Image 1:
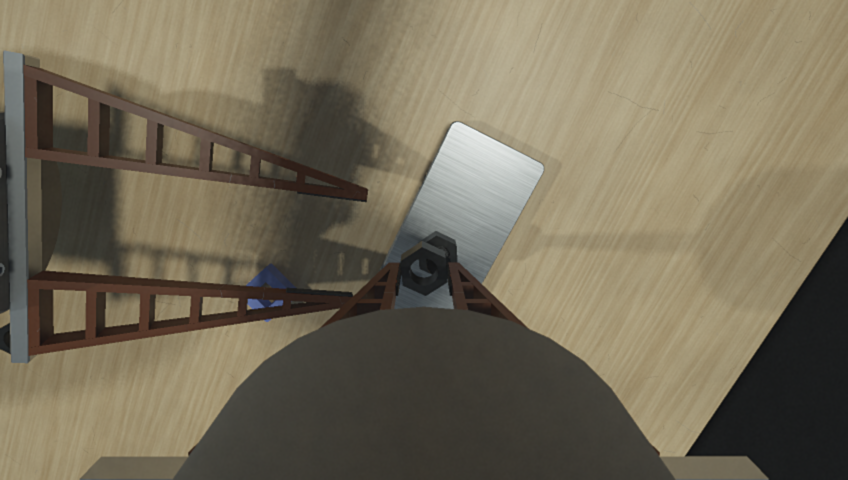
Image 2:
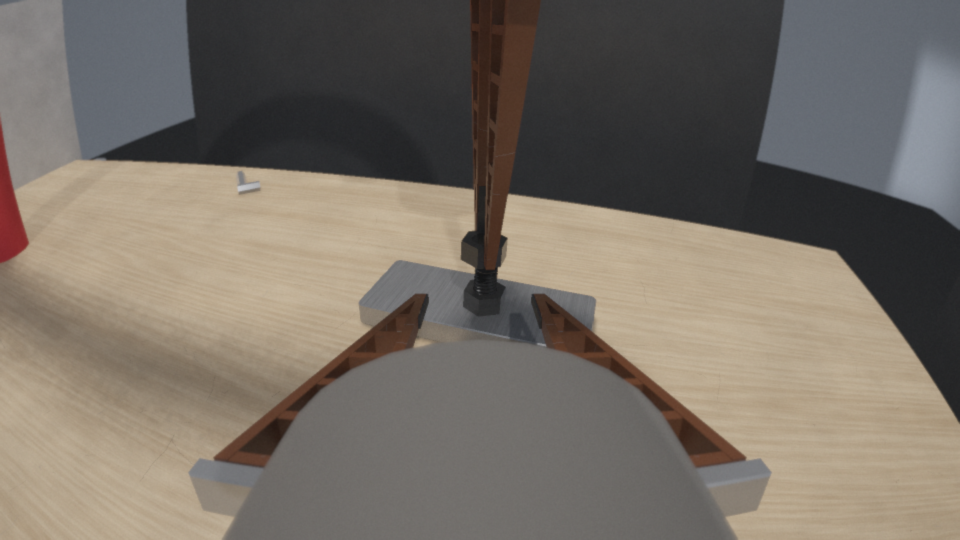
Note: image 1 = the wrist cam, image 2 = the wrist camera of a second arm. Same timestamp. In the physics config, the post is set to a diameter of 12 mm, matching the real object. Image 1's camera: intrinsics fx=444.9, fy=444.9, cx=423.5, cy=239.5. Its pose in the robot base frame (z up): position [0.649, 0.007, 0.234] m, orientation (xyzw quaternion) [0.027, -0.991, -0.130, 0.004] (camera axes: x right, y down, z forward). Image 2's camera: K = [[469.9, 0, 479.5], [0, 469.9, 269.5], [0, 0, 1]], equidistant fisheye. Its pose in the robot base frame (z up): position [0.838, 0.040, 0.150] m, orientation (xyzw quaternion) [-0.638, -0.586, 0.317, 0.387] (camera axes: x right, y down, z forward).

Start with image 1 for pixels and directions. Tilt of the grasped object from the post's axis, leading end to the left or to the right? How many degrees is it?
0°
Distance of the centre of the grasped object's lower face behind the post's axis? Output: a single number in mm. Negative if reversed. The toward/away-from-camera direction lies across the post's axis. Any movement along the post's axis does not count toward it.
-3.5
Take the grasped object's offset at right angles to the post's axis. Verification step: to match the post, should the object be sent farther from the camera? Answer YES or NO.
YES
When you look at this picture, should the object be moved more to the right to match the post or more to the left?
right
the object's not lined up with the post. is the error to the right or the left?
to the left
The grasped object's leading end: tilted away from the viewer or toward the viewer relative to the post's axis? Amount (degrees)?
0°
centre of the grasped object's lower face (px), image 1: x=423, y=264
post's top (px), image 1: x=438, y=265
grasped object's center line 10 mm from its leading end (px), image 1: x=423, y=271
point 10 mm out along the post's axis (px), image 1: x=439, y=272
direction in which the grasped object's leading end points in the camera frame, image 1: [0.00, -0.26, 0.97]
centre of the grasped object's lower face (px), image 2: x=483, y=258
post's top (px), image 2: x=486, y=266
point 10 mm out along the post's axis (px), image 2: x=487, y=248
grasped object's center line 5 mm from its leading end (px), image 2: x=484, y=249
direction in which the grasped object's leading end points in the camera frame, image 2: [-0.05, 0.87, 0.50]
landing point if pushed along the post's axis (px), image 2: x=482, y=274
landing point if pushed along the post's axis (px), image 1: x=423, y=258
